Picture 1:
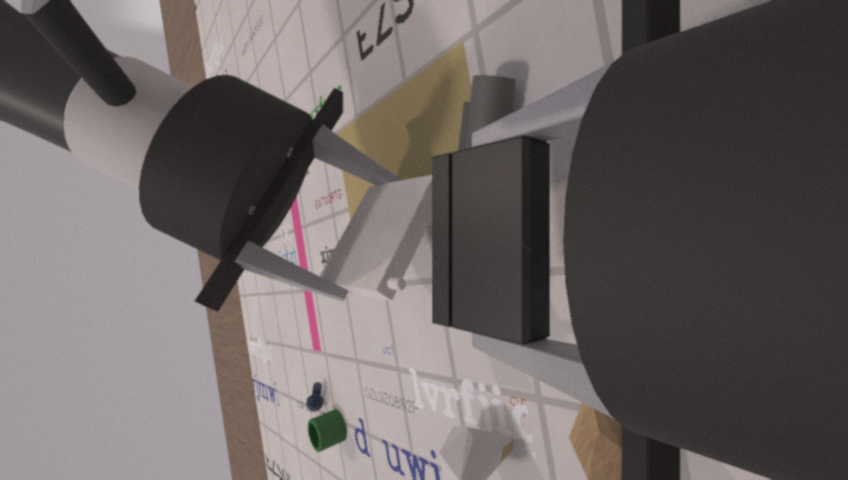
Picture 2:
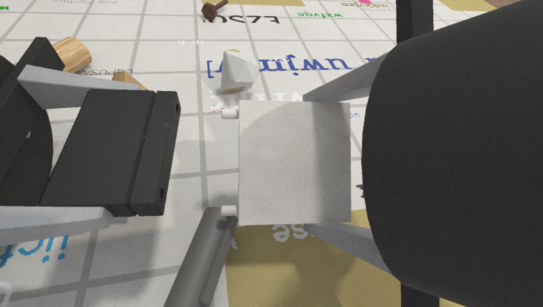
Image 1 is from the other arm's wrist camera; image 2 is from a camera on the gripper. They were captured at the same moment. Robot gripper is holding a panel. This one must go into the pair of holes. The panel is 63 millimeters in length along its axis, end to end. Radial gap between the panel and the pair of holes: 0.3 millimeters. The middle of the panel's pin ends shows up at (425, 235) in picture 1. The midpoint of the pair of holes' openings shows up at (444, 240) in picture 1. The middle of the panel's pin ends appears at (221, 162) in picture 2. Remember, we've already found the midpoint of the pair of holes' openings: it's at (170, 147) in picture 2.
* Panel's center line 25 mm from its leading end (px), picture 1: (391, 235)
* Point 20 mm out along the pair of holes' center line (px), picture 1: (410, 240)
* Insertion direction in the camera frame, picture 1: [0.63, 0.00, -0.77]
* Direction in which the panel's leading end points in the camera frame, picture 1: [0.63, 0.00, -0.77]
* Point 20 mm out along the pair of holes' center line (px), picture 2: (216, 147)
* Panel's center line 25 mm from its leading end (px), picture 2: (273, 162)
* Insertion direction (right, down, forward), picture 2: [-0.99, 0.00, -0.11]
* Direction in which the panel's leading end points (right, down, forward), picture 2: [-0.99, 0.00, -0.11]
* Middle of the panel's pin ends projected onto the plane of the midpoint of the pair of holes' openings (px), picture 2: (174, 162)
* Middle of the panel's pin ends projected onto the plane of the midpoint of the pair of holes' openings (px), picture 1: (462, 234)

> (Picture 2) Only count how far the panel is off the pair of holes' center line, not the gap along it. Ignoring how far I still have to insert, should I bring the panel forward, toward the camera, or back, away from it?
I should bring it forward.

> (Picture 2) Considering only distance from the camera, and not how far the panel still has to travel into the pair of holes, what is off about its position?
It is too far from the camera

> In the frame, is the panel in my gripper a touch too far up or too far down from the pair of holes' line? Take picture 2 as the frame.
down

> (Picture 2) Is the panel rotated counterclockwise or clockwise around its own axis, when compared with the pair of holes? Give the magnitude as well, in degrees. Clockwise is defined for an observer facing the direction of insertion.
32° counterclockwise

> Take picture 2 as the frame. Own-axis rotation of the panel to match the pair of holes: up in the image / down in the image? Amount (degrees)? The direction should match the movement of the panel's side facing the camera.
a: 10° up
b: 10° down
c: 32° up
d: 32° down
c

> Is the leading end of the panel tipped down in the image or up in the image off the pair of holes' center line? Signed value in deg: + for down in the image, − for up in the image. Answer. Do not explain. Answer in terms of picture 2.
0
